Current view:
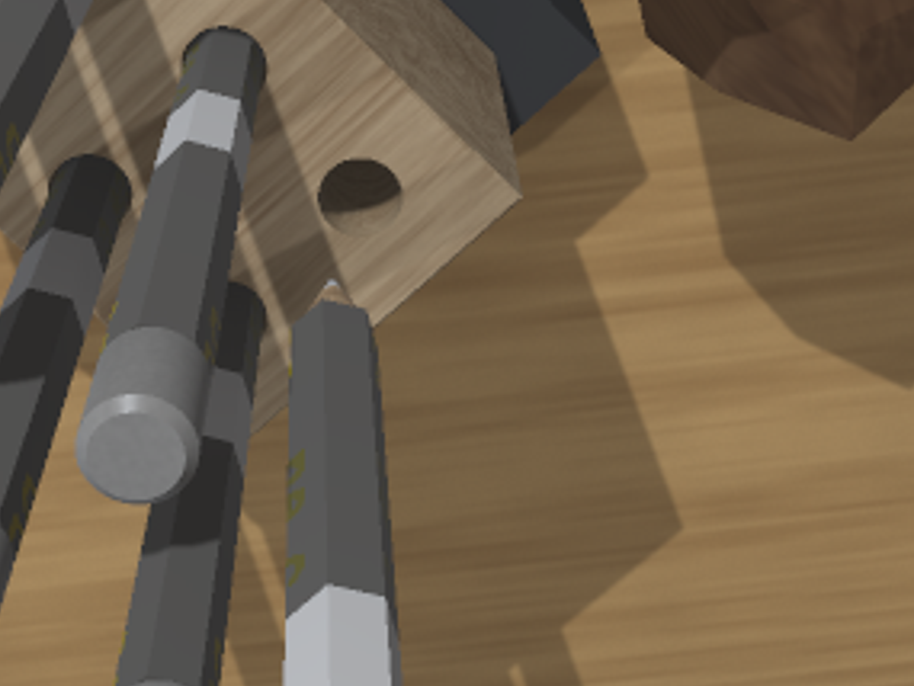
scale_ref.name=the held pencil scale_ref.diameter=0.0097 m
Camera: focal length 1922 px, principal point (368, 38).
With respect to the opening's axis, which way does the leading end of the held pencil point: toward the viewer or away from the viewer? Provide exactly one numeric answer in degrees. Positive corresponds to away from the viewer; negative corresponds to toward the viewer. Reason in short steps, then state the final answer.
If it were straight, the held pencil would be seen about 25° from end-on
It's seen about 26° from end-on
Its tail end leans 26 - 25 = 1° away from the viewer, so its leading end points toward the viewer
Answer: -1
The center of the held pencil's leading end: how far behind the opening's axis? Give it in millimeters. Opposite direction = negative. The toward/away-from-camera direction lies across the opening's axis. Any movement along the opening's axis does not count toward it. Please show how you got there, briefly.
Leading end at (332, 283), opening at (360, 197)
Gap along the axis ≈ 28.4 mm
Pushed straight in, it lands at (336, 188)
Its miss has a component of 8.1 px toward the viewer
Scale that way ≈ 7.34 px/mm
Offset = 8.1 / 7.34 = 1.1 mm
Answer: -1.1
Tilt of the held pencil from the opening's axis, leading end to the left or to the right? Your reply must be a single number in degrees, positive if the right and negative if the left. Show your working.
Leading end at (332, 283)
50 mm back along its center line: (339, 539)
If it were straight, that would be at (322, 525)
The difference has a component of 18.1 px to the right
At about 11.4 px/mm, that's 18.1 / 11.4 = 1.6 mm
Its tail end leans asin(1.6 / 50) = 2° that way, so its leading end points to the left
Answer: -2
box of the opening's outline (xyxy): [318, 158, 402, 236]
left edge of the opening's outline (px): (317, 196)
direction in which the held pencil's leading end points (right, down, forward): [-0.03, -0.33, 0.94]
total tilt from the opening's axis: 2 degrees
